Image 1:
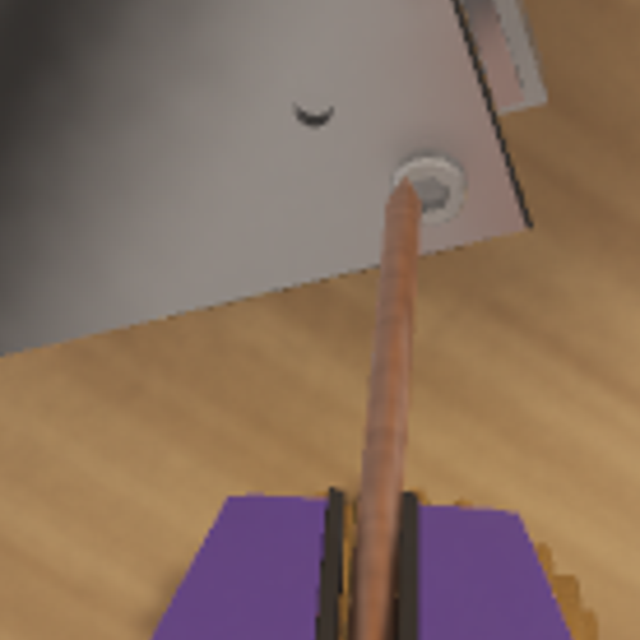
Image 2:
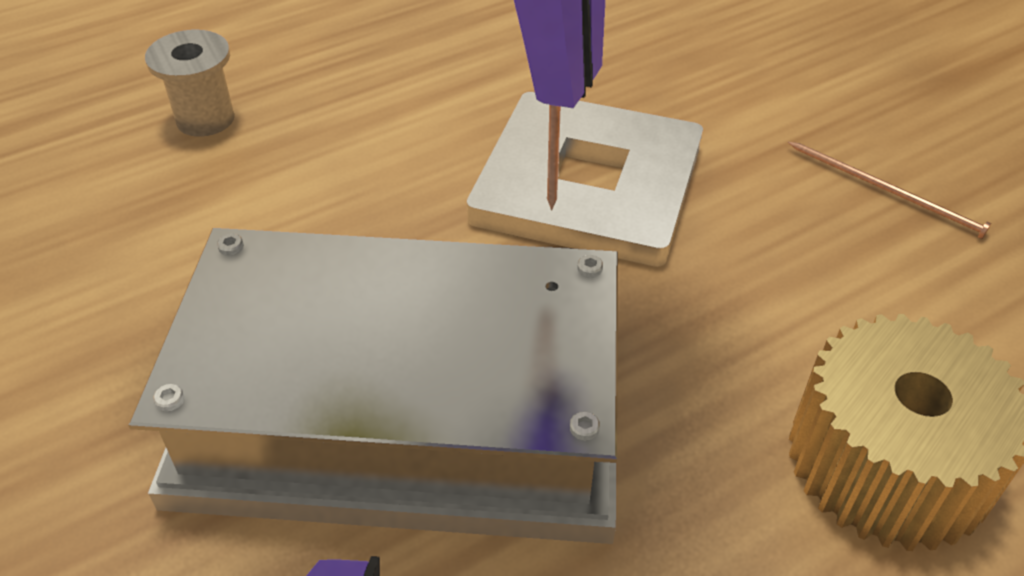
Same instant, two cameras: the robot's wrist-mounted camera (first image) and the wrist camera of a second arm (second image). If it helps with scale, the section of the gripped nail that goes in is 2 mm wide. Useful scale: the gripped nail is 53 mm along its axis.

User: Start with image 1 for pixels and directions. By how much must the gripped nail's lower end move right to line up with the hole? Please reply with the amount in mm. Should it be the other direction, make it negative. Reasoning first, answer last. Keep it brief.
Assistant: Tip at (405, 179), hole at (313, 109)
Gap along the axis ≈ 13.5 mm
Pushed straight in, it lands at (410, 71)
Its miss has a component of 93.4 px right
Scale that way ≈ 15.73 px/mm
Offset = 93.4 / 15.73 = 5.9 mm
Final answer: -5.9
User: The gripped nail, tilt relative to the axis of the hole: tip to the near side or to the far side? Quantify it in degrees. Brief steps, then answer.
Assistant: If it were straight, the gripped nail would be seen about 30° from end-on
It's seen about 30° from end-on
Its back end leans 30 - 30 = 0°
Final answer: 0°
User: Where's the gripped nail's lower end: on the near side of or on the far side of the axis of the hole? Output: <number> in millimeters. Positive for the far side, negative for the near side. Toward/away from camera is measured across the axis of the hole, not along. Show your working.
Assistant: Image 1: tip at (405, 179), hole at (313, 109)
Image 2: tip at (551, 210), hole at (551, 286)
Let g be the gap along the axis, d the offset away from image 1's camera, and s the offset to the right in image 1
s ≈ 5.9 mm
In image 1 it looks 3.2 mm out along the axis: 0.48 g + 0.88 d - 0.04 s = 3.2
In image 2 it looks 14.2 mm out along the axis: 0.69 g - 0.29 d + 0.66 s = 14.2
Solving: g = 13.5 mm, d = -3.5 mm
Final answer: -3.5
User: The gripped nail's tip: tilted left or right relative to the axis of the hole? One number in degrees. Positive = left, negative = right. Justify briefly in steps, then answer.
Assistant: Tip at (405, 179)
30 mm back along its center line: (378, 532)
If it were straight, that would be at (389, 535)
The difference has a component of 11.5 px left
At about 23.51 px/mm, that's 11.5 / 23.51 = 0.5 mm
Its back end leans asin(0.5 / 30) = 1° that way, so its tip points right
Final answer: -1
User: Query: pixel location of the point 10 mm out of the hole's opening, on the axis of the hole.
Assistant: (302, 189)
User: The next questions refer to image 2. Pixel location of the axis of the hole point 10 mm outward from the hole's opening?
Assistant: (553, 249)
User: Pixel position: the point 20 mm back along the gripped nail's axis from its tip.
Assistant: (554, 124)
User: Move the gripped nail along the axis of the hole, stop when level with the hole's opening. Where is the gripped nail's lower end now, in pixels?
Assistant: (549, 261)
